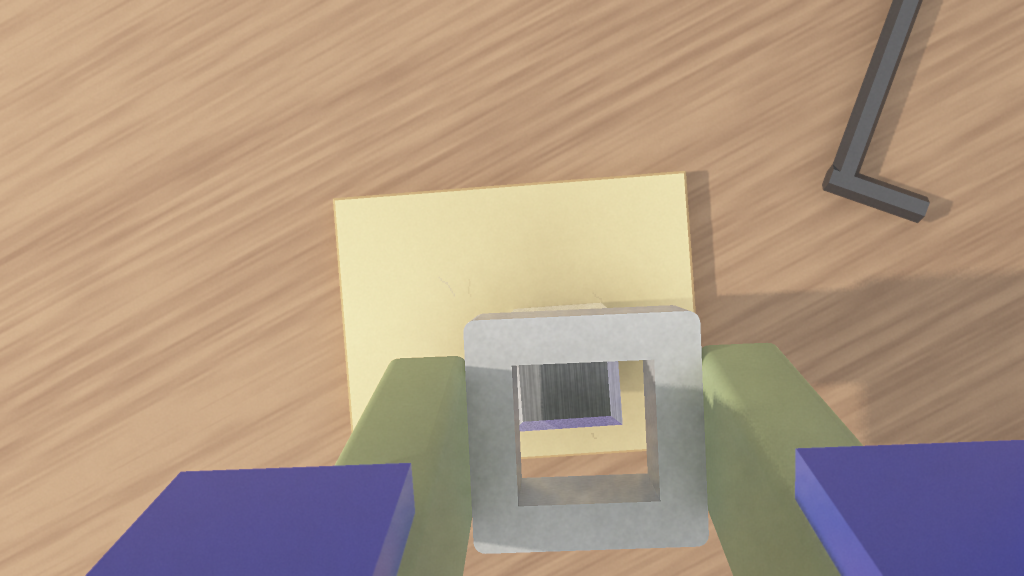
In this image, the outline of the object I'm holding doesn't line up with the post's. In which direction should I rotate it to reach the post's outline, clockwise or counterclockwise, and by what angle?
Counterclockwise, 2°.
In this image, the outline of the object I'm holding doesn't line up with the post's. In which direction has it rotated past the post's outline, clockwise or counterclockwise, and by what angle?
Clockwise, 2°.
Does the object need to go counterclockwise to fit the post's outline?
Yes
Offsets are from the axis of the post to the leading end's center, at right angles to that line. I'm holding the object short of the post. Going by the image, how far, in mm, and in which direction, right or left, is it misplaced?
3 mm, right
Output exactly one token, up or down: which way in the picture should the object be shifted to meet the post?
up
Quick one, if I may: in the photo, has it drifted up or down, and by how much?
Down, 5 mm
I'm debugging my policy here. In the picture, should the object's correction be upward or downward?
Upward
